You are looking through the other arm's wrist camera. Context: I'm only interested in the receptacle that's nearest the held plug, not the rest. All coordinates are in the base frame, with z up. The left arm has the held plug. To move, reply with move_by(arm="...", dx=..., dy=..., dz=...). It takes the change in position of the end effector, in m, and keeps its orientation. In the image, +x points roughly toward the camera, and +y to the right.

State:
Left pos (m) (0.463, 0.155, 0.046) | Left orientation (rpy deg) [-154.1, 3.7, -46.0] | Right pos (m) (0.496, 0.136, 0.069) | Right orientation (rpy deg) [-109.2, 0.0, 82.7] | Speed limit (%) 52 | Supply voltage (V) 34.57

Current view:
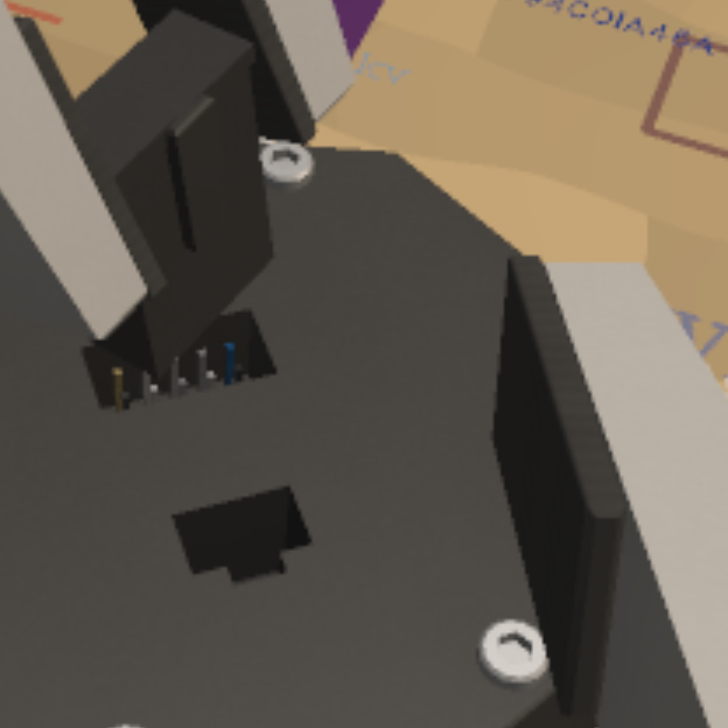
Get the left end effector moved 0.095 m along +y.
move_by(arm="left", dx=0.000, dy=0.095, dz=0.000)
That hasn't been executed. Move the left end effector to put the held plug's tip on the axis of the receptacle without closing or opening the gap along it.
move_by(arm="left", dx=-0.002, dy=0.000, dz=0.000)
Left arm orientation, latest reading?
[-154.1, 3.7, -46.0]
